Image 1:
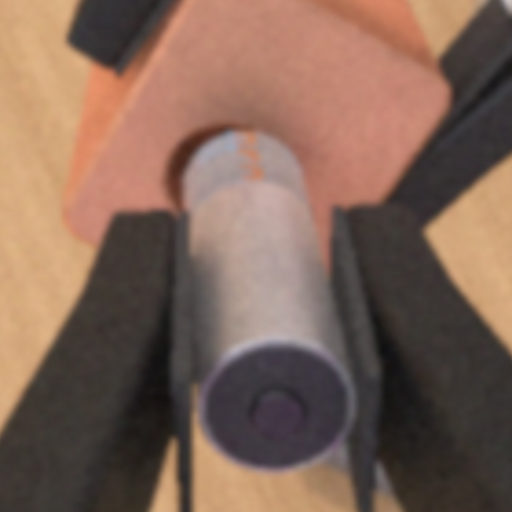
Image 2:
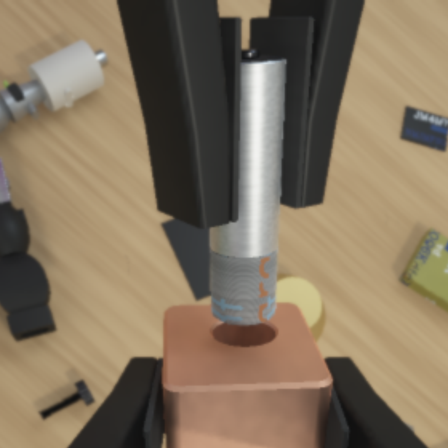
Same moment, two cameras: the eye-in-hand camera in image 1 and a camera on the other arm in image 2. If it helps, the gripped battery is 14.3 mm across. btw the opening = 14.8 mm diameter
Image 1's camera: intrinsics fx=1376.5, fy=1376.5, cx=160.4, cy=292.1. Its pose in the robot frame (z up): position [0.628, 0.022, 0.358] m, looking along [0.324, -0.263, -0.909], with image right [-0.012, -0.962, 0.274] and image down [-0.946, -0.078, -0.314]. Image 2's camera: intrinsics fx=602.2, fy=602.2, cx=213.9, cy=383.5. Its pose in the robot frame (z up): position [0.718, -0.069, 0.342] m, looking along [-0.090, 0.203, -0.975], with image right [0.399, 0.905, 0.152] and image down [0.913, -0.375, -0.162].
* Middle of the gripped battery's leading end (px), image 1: (243, 185)
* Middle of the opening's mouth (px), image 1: (225, 182)
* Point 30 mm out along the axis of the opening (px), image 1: (230, 296)
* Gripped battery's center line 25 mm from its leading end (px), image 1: (257, 280)
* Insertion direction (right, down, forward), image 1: [0.02, -0.48, 0.88]
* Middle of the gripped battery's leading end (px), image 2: (243, 311)
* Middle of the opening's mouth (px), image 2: (243, 330)
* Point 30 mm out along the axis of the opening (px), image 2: (247, 200)
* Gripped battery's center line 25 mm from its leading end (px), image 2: (244, 199)
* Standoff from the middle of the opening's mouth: 0.006 m
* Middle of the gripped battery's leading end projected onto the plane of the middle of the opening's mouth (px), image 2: (242, 336)
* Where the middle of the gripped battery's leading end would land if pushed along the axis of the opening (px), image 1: (241, 165)
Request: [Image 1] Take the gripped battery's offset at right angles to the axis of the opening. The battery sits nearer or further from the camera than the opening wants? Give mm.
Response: Nearer, 2 mm.
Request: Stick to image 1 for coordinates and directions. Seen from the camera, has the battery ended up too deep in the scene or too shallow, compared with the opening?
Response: Too shallow
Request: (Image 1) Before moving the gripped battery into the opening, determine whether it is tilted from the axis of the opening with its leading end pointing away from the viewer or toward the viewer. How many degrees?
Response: 1 degree away
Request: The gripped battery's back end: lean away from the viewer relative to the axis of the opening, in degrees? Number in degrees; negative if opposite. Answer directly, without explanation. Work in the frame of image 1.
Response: -1
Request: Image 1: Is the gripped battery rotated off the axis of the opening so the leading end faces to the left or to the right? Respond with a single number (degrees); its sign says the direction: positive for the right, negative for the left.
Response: -2
